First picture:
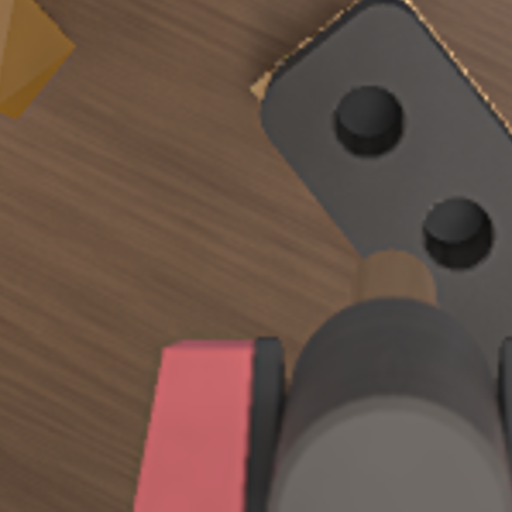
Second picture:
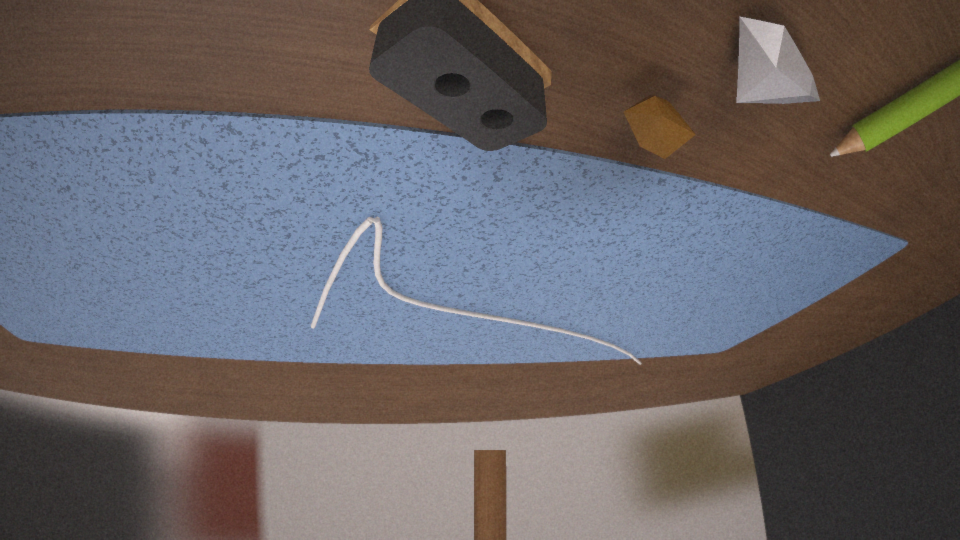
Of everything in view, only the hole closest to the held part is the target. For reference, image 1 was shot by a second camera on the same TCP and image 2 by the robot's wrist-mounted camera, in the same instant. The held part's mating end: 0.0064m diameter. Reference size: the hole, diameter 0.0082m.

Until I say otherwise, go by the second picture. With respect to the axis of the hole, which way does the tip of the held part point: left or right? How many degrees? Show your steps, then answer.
Tip at [489, 450]
10 mm back along its center line: [490, 499]
If it were straight, that would be at [489, 499]
The difference has a component of 0.9 px right
At about 5.14 px/mm, that's 0.9 / 5.14 = 0.2 mm
Its rear end leans asin(0.2 / 10) = 1° that way, so its tip points left
=> left, 1°
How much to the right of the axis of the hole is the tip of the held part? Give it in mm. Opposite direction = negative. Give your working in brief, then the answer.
Tip at [489, 450], hole at [496, 120]
Gap along the axis ≈ 77.7 mm
Pushed straight in, it lands at [491, 123]
Its miss has a component of 5.3 px left
Scale that way ≈ 3.96 px/mm
Offset = 5.3 / 3.96 = 1.3 mm
=> -1.3
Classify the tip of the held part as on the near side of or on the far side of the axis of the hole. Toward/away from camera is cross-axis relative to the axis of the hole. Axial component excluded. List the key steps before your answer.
Tip at [489, 450], hole at [496, 120]
Gap along the axis ≈ 77.7 mm
Pushed straight in, it lands at [491, 123]
Its miss has a component of 2.7 px to the far side
Scale that way ≈ 2.44 px/mm
Offset = 2.7 / 2.44 = 1.1 mm
=> far side
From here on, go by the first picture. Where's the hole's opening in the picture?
[369, 121]
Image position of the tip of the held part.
[391, 295]
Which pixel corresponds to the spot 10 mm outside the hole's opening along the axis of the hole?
[369, 137]
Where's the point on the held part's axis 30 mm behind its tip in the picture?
[391, 454]
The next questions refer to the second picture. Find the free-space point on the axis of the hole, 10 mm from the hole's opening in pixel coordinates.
[497, 152]
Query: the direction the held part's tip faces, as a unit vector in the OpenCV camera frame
[0.00, -0.93, 0.36]
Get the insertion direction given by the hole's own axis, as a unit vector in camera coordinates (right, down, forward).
[0.01, -0.94, 0.35]
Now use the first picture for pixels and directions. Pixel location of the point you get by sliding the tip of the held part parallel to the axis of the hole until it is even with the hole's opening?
[380, 112]
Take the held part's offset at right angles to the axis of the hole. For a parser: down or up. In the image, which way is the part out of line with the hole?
up
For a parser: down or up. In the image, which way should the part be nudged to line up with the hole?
down
